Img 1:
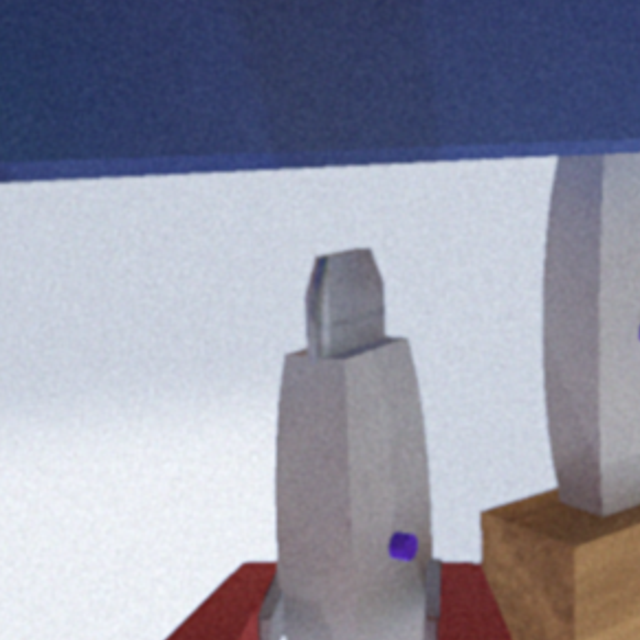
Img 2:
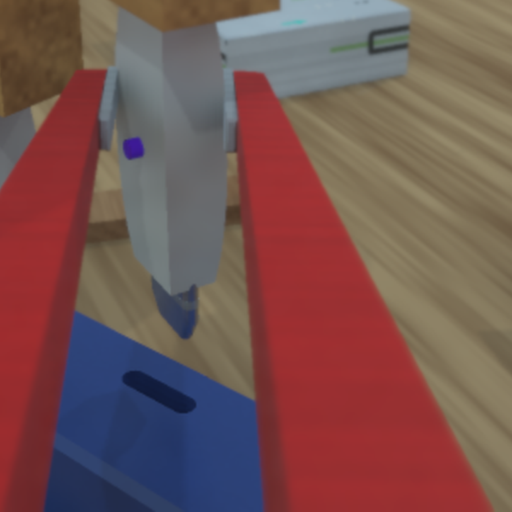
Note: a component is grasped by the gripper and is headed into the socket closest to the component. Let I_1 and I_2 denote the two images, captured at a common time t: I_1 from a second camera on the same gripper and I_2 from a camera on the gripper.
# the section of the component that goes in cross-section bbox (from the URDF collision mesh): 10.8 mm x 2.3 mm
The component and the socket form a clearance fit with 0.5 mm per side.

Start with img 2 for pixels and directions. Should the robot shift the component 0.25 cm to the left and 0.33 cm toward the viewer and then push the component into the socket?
No. Roll the component 23° anticlockwise, as seen from its back end. Then make that move, and push it straight in.
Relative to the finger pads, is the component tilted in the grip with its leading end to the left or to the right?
Right
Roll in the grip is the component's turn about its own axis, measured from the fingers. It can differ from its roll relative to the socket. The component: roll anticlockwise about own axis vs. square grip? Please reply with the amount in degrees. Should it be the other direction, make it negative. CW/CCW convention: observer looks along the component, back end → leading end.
28
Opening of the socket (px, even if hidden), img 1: (364, 158)
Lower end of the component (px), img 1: (344, 252)
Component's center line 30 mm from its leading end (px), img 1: (359, 574)
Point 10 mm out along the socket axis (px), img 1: (369, 279)
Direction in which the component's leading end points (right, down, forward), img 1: [-0.02, -0.98, -0.22]
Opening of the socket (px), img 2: (158, 391)
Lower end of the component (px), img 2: (175, 323)
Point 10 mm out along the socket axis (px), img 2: (155, 326)
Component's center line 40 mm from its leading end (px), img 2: (166, 33)
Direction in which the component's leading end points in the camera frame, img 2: [0.02, 0.93, 0.36]
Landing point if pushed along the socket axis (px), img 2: (176, 374)
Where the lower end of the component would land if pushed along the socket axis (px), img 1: (339, 157)
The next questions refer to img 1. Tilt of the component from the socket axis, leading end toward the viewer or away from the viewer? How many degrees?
0°
